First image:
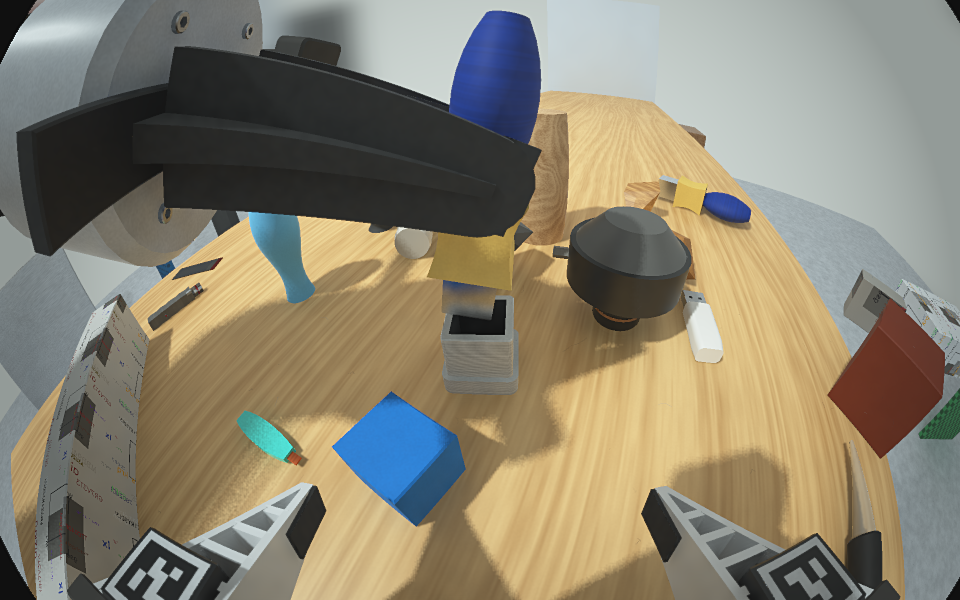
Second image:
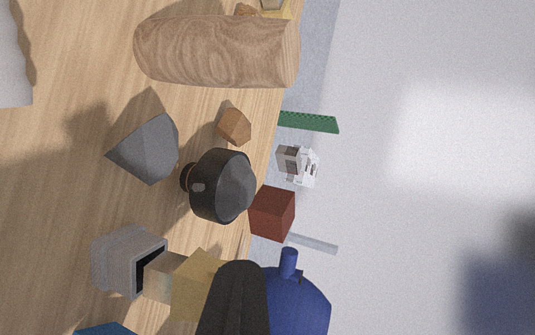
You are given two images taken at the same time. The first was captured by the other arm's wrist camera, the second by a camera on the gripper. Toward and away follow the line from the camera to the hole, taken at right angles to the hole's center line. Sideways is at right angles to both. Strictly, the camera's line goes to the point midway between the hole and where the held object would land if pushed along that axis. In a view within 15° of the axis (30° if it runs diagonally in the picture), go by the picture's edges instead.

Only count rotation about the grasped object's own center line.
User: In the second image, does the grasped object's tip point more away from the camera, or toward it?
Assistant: Away
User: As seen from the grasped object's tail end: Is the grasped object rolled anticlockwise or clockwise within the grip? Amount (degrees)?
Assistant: Clockwise, 17°
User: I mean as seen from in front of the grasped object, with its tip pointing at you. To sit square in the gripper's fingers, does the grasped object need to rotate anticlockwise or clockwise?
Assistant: Clockwise
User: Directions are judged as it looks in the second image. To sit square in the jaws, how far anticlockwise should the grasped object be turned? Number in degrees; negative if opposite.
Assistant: 17
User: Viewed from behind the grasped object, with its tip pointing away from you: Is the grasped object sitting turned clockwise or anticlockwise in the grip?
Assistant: Clockwise
